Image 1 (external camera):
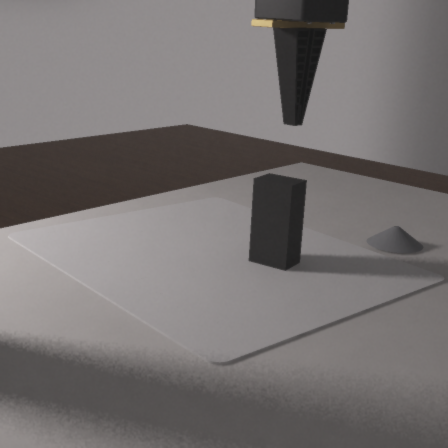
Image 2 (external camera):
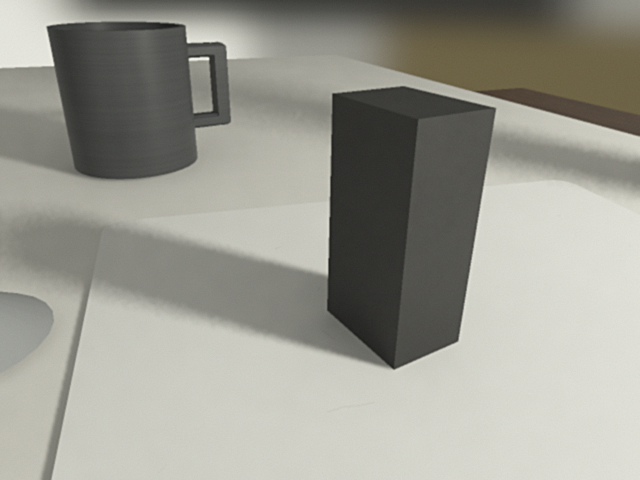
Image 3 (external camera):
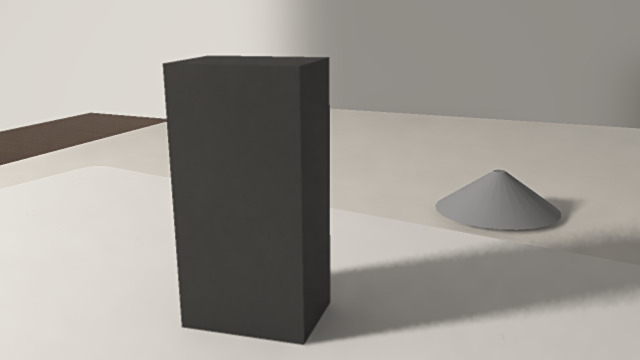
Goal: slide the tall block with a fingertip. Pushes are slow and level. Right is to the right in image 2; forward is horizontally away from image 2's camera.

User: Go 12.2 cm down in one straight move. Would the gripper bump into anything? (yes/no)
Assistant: yes
